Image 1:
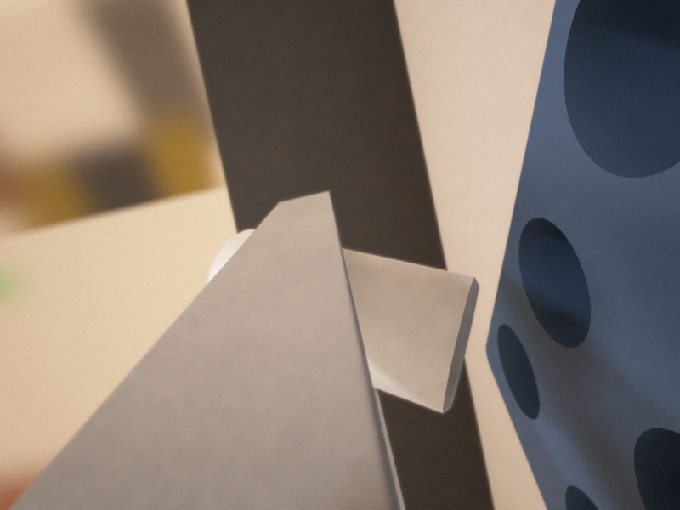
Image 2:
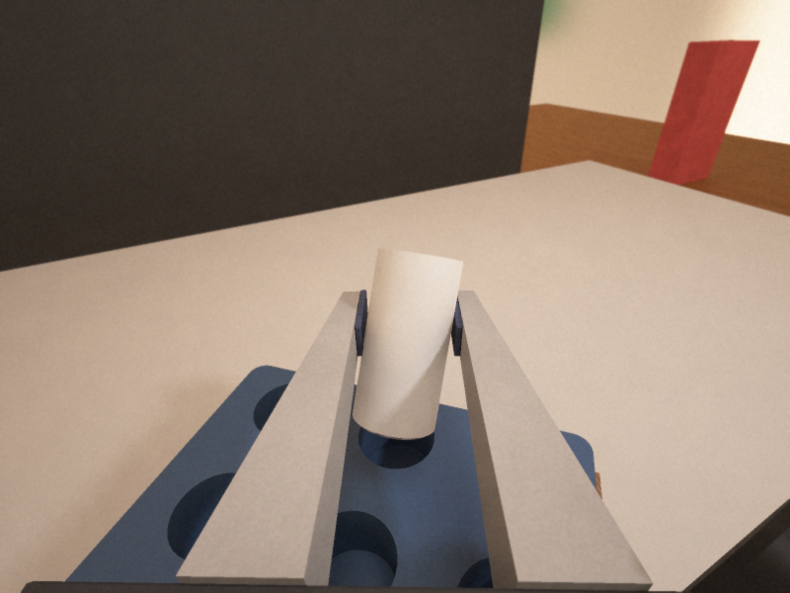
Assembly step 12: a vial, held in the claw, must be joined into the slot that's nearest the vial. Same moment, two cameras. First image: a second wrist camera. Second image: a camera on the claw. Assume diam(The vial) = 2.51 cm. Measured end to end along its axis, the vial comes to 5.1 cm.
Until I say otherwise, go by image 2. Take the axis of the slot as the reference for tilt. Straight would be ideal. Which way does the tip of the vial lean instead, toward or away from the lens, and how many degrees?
Toward the lens, 28°
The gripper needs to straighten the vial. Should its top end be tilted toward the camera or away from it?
toward
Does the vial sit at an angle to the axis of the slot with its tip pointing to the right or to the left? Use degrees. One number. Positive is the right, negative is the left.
-11
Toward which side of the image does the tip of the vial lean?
Left
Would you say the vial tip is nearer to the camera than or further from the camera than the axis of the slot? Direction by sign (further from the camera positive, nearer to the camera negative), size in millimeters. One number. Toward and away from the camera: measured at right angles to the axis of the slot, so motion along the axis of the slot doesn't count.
-12.8
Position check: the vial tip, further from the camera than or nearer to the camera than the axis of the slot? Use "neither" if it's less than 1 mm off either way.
Nearer
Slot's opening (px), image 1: (548, 281)
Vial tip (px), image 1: (465, 344)
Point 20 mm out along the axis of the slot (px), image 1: (452, 299)
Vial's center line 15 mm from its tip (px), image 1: (387, 322)
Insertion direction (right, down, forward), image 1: [0.98, -0.20, -0.09]
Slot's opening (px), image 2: (396, 435)
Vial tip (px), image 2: (393, 422)
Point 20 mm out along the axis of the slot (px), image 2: (395, 395)
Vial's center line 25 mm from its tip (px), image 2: (406, 342)
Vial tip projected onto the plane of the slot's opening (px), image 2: (394, 467)
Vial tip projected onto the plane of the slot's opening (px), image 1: (587, 323)
